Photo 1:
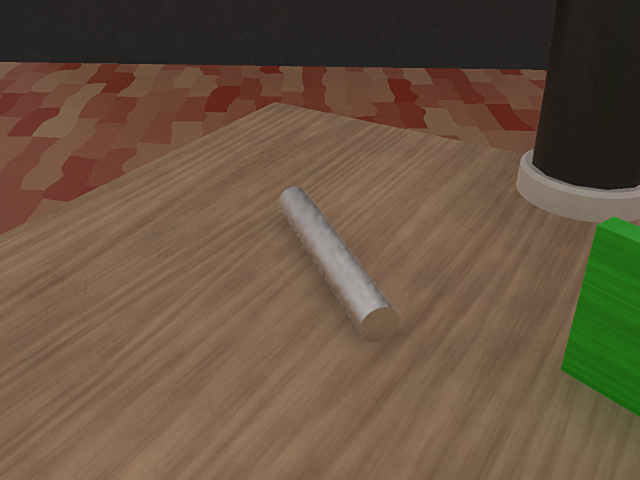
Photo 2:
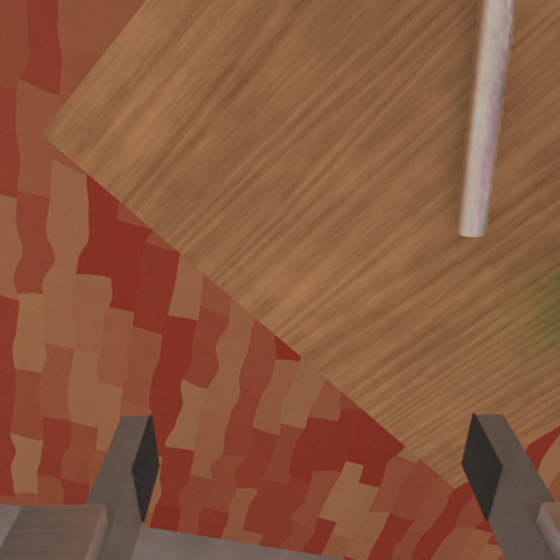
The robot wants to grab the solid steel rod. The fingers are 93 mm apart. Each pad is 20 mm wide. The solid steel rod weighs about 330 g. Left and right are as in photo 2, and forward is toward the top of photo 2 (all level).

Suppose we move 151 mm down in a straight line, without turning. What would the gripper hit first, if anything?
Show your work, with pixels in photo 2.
Path of the gripper's tip: (311, 440) to (294, 246)
Height above the table: 204 mm to 52 mm
Nothing is in the way.
Answer: Nothing
